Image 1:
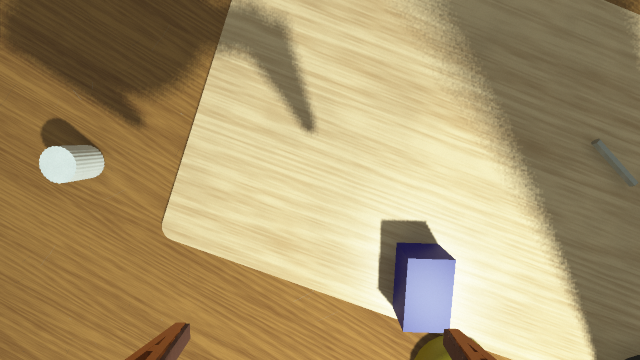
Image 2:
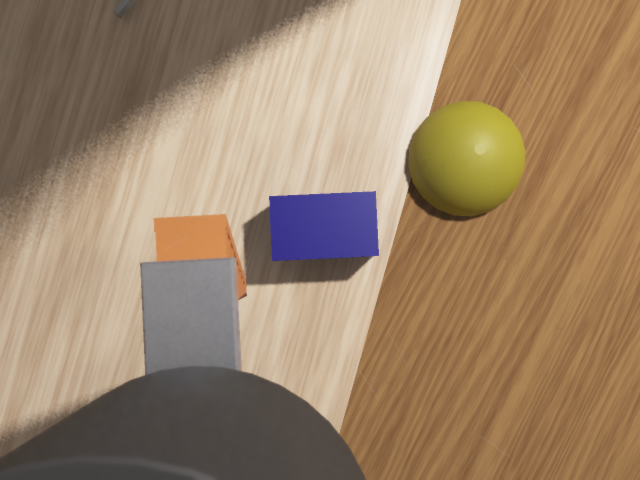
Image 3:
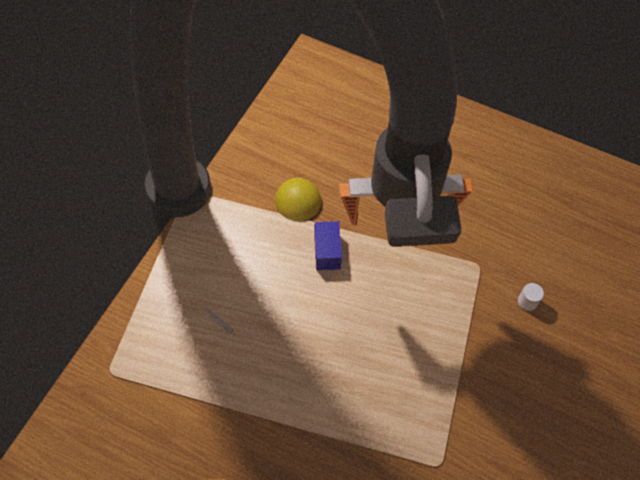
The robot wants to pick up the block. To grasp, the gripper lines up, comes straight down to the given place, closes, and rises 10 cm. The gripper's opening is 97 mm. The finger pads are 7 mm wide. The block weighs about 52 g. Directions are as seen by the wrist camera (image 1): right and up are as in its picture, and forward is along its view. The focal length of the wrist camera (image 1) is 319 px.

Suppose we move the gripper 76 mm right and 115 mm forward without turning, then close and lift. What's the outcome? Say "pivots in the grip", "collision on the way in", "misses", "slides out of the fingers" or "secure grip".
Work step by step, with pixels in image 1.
Open fingertips: [355, 257] and [485, 260]
Their height above the table: 11 mm
Way in: clear.
The fingers overlap it by 22 mm from their tips.
Width at the pads: 31 mm
Once gripped, the pads press on it head-on.
Weight: about 52 g
Center of mass: [421, 285], 18 mm horizontally from the middle of where it's gripped
The pads can hold that.
Answer: secure grip

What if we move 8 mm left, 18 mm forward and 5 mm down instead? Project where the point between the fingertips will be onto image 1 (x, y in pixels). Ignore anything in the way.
[299, 325]

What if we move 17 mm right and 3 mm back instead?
[360, 337]
